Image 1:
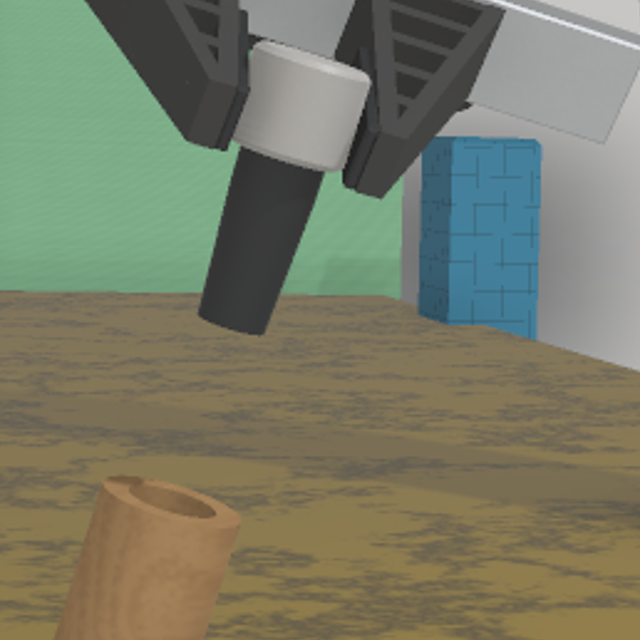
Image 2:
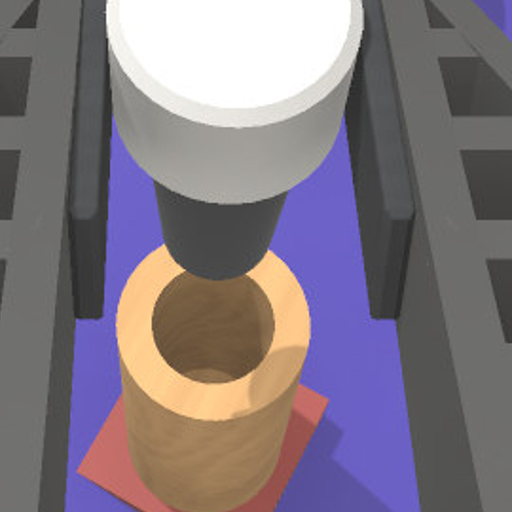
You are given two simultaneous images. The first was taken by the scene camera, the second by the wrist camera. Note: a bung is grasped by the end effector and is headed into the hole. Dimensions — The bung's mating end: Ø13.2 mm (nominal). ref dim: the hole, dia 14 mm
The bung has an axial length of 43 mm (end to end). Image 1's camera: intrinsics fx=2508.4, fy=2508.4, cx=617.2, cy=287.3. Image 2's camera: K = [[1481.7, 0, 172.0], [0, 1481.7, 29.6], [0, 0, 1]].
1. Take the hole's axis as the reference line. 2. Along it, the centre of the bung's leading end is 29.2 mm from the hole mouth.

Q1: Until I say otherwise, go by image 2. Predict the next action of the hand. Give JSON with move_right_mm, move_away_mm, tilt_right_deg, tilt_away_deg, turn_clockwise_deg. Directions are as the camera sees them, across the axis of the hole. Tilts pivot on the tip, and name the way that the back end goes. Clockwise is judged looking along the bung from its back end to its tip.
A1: {"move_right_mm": 0.3, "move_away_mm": 0.1, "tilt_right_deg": 0, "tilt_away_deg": 0, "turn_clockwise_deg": 0}
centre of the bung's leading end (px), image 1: [231, 323]
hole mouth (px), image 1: [172, 501]
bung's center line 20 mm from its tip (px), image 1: [269, 200]
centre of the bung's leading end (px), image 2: [217, 227]
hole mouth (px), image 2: [213, 323]
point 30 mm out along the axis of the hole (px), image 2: [221, 224]
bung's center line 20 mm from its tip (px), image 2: [224, 140]
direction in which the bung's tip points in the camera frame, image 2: [0.00, 0.49, 0.87]
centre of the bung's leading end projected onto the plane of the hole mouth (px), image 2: [210, 323]
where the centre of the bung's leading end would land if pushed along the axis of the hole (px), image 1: [174, 501]
